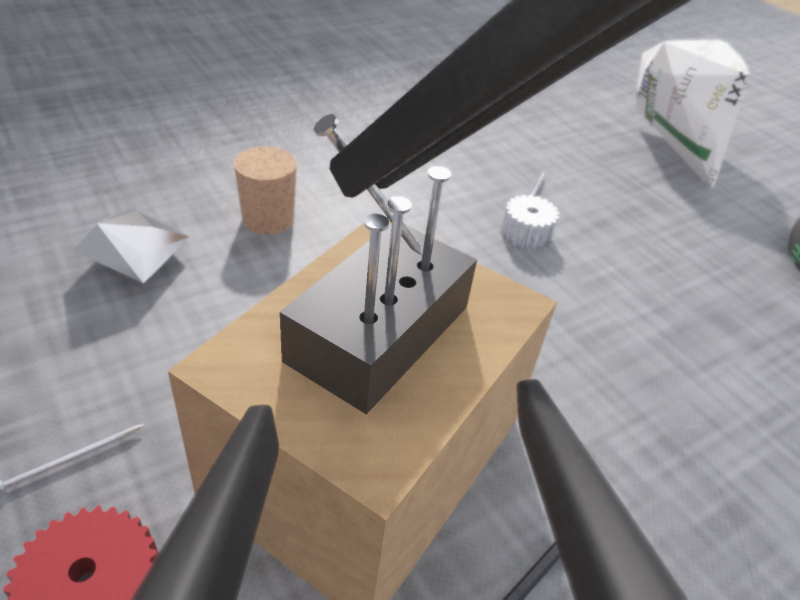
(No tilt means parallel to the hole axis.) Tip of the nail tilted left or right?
Right

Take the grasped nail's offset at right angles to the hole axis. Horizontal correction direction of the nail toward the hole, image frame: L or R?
L

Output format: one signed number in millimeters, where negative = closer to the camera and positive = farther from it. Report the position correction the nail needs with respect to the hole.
2

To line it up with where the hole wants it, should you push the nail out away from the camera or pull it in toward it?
Push out

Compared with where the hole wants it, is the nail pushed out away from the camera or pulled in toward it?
Pulled in

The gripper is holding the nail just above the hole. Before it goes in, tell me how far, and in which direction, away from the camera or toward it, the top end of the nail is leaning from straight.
13 degrees, toward the camera
